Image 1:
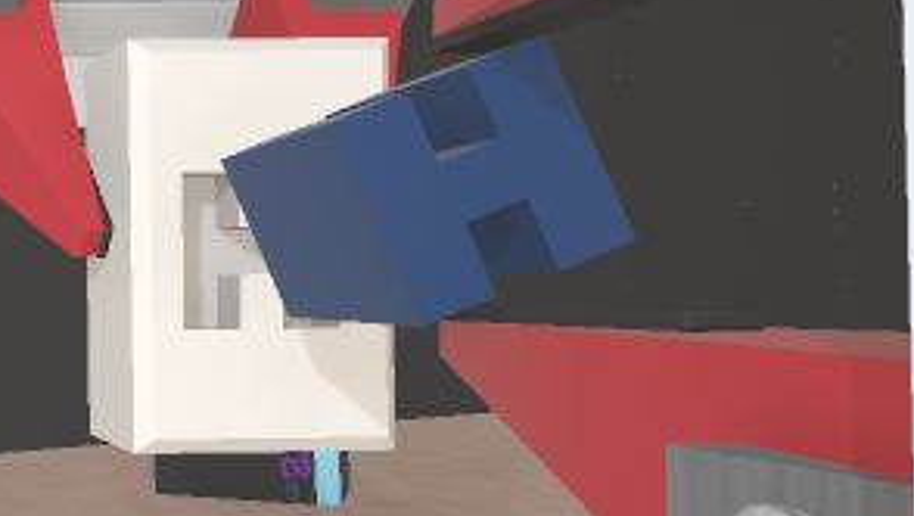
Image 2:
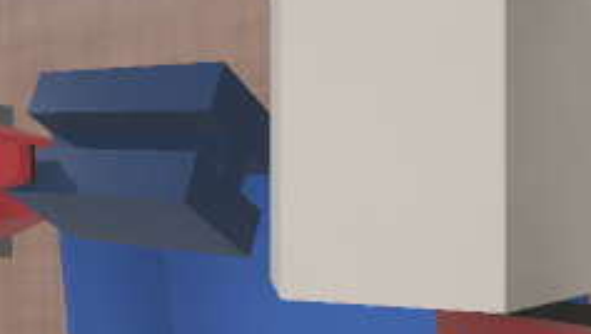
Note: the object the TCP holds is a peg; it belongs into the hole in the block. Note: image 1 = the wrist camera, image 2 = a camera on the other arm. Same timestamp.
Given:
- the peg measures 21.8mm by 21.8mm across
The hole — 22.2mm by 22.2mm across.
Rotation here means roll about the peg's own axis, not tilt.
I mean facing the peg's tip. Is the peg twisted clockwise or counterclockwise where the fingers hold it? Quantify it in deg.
22.2° clockwise

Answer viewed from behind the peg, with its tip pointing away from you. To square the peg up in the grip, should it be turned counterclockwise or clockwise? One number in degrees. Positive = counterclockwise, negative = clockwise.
-22.2

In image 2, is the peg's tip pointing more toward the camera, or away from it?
toward
